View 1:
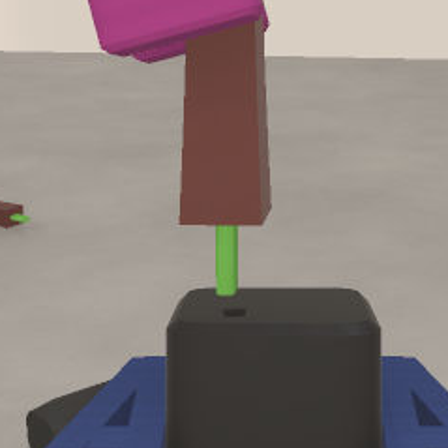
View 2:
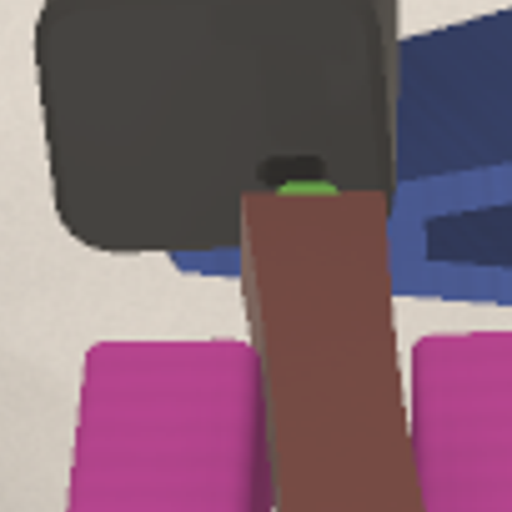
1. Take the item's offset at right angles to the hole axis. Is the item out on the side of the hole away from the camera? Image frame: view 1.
No

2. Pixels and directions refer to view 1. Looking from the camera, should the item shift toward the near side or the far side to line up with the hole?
Far side

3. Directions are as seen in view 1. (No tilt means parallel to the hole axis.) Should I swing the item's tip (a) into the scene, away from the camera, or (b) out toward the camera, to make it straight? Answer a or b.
b

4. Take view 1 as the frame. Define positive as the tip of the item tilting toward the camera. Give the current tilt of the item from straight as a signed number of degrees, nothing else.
-5
